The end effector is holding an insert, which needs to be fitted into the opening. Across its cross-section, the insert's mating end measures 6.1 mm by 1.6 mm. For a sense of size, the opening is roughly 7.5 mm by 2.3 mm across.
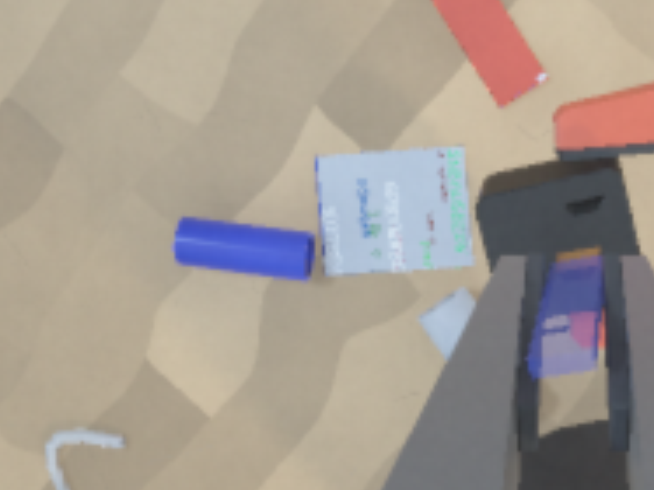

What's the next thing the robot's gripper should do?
Tilt the insert's back end 4 deg to the right, pivoting on its tip. Move the insert 1.0 mm to the right and 1.2 mm toward the viewer. Then guide it straight in.
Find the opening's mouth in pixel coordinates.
[584, 206]
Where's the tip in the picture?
[580, 255]
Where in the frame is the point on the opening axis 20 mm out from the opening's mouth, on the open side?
[586, 242]
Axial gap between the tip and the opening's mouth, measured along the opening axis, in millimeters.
22.3 mm
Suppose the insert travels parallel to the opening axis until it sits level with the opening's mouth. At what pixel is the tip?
[578, 213]
